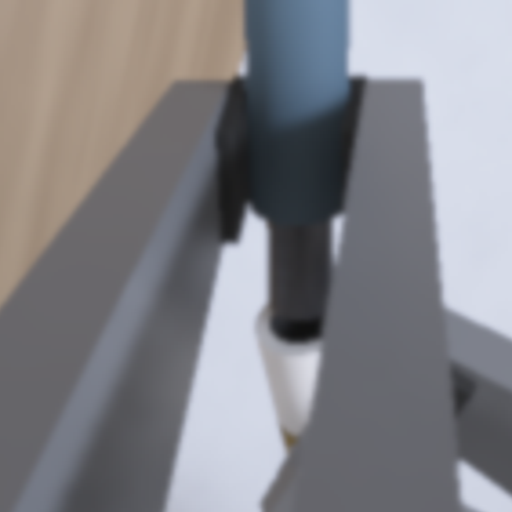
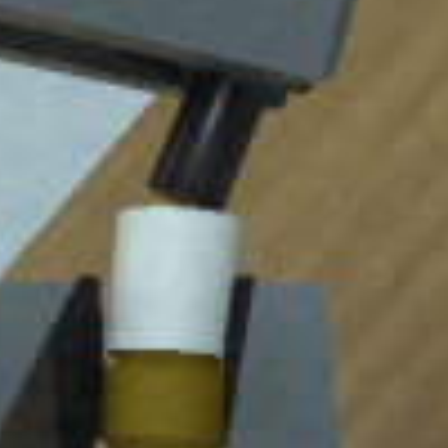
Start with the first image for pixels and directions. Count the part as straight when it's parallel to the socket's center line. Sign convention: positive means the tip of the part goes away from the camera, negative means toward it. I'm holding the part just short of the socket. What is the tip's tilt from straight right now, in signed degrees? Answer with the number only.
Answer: -14
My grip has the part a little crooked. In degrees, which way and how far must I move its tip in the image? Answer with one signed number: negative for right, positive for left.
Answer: -11°
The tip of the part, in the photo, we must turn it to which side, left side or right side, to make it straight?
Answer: right
